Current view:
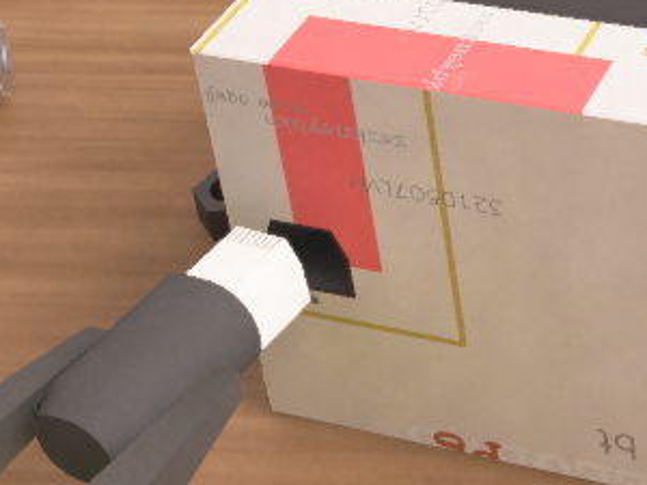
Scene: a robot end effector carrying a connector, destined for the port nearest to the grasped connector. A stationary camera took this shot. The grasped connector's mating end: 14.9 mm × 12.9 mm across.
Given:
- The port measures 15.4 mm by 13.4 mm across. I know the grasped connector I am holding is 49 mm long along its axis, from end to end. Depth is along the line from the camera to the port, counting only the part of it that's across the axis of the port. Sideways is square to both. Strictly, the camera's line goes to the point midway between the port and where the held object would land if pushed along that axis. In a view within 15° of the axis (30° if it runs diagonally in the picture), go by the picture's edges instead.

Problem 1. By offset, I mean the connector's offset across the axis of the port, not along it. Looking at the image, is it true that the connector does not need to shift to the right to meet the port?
No
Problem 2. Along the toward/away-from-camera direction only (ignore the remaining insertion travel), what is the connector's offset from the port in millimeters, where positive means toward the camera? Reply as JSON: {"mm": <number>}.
{"mm": 2.1}
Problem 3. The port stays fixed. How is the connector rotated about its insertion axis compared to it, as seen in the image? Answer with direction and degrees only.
counterclockwise 4 degrees
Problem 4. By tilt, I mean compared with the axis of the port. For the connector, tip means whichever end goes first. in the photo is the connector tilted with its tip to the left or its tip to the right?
right
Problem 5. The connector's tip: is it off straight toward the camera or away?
Toward, by 5°.
